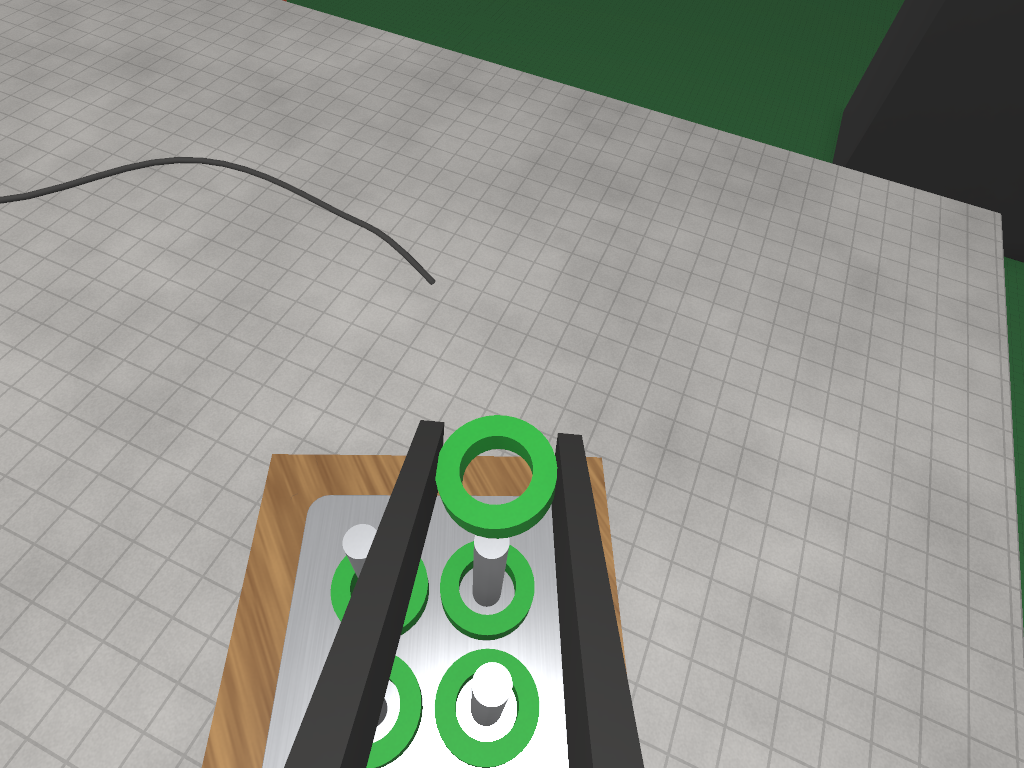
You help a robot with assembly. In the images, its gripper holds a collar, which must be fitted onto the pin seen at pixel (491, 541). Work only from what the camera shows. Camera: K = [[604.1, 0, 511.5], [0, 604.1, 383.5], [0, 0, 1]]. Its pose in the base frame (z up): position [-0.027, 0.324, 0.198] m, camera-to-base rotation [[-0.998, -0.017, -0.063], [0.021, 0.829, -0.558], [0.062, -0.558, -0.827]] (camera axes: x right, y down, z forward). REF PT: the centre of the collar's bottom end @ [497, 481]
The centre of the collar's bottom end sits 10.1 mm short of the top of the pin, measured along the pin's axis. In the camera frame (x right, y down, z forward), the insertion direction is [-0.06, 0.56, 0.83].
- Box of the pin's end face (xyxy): [474, 524, 509, 558]
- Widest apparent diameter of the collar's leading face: 116 px
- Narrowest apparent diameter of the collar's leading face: 109 px
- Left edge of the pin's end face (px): [474, 539]
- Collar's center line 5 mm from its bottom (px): [496, 473]
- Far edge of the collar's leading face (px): [502, 429]
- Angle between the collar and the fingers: 52°
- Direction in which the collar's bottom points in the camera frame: [0.03, 0.51, 0.86]
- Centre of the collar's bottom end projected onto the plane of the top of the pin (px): [496, 498]
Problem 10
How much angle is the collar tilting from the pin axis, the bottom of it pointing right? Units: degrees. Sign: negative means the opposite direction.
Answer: 5
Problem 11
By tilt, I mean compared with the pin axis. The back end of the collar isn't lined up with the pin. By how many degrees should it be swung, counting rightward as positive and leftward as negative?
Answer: +5°
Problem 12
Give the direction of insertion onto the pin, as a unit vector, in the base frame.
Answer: [0.00, 0.00, -1.00]
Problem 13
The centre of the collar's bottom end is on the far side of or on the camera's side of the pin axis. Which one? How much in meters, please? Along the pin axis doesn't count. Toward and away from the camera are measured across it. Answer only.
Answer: Far side, 0.0109 m
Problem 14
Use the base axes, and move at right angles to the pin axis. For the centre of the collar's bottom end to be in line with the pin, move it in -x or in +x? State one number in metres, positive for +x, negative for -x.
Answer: 0.0011
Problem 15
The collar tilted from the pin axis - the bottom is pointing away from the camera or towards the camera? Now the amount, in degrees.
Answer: Away, 4°
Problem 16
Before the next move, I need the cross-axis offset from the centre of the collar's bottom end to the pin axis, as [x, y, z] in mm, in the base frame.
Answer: [1.1, 10.8, 0.0]
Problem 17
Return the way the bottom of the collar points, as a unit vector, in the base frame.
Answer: [-0.09, -0.06, -0.99]
